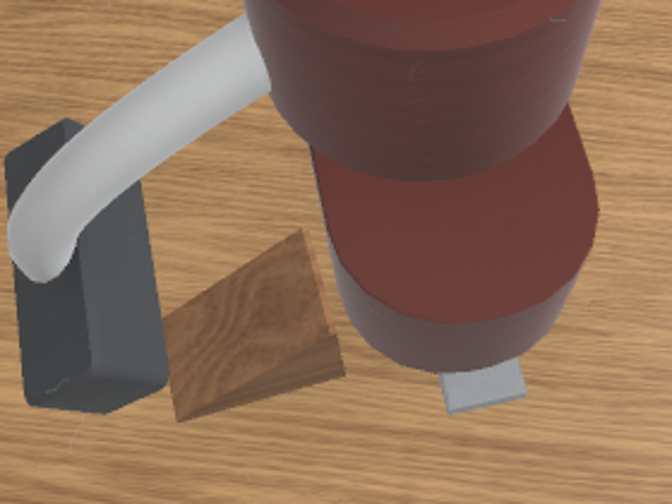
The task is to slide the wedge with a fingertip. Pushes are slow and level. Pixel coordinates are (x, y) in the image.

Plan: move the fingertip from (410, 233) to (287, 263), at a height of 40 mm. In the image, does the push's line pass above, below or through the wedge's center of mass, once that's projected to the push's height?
Above it

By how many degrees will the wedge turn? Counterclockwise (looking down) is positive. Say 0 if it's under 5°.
12
